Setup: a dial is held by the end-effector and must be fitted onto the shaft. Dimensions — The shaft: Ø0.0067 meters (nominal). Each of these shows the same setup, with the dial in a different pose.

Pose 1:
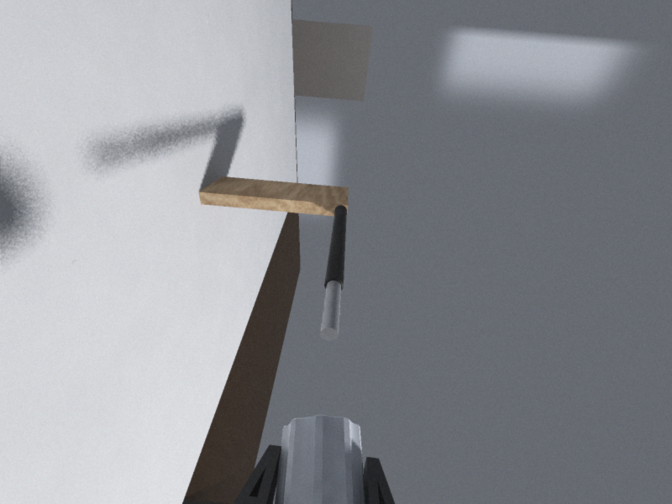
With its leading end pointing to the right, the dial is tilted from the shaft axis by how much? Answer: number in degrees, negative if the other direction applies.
-4.8
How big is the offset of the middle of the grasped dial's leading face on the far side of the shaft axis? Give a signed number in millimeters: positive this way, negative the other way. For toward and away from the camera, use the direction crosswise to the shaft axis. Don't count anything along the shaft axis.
5.0
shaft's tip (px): (329, 334)
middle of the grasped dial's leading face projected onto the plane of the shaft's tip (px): (329, 343)
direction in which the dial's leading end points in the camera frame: [-0.02, -0.65, 0.76]

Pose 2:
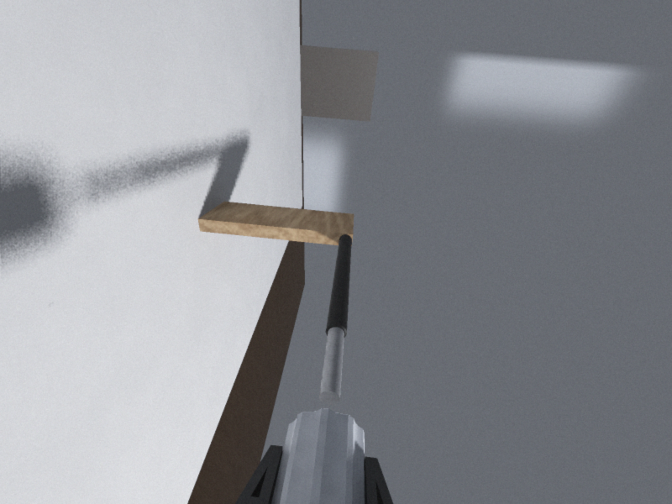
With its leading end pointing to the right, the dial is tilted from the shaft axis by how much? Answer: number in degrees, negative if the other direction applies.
0.0
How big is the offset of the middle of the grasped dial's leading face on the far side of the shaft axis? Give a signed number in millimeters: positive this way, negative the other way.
0.1
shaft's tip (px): (329, 398)
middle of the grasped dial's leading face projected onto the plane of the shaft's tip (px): (329, 398)
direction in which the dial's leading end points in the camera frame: [0.07, -0.46, 0.89]

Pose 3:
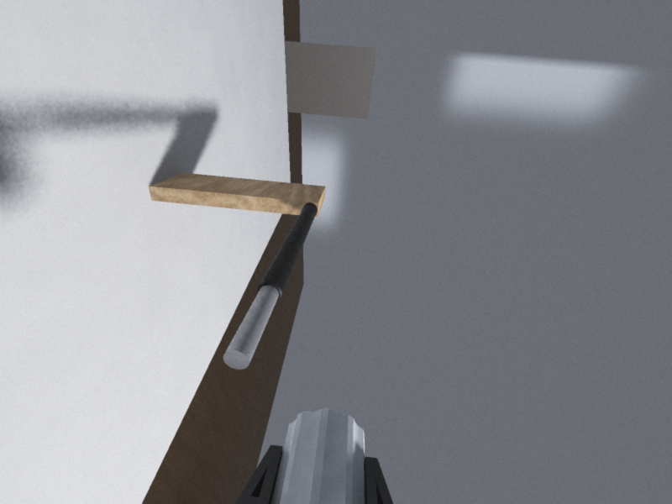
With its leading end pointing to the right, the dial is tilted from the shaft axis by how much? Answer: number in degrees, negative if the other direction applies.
0.0
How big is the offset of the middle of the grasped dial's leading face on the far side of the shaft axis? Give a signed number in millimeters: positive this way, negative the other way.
18.8
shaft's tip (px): (236, 360)
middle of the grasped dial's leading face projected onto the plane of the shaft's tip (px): (326, 426)
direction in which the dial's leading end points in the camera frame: [0.07, -0.46, 0.89]

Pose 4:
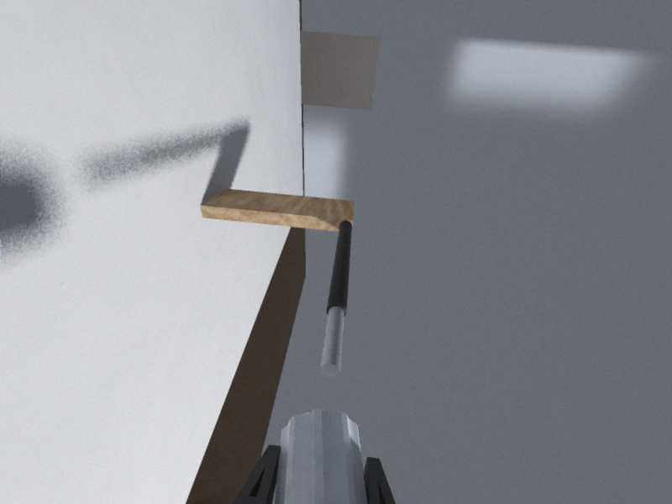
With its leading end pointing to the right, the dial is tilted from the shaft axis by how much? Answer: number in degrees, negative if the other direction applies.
-8.7
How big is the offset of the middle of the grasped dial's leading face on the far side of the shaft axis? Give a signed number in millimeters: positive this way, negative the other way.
3.2
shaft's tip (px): (330, 370)
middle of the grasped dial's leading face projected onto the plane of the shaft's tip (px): (326, 376)
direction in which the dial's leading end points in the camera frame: [-0.08, -0.49, 0.87]
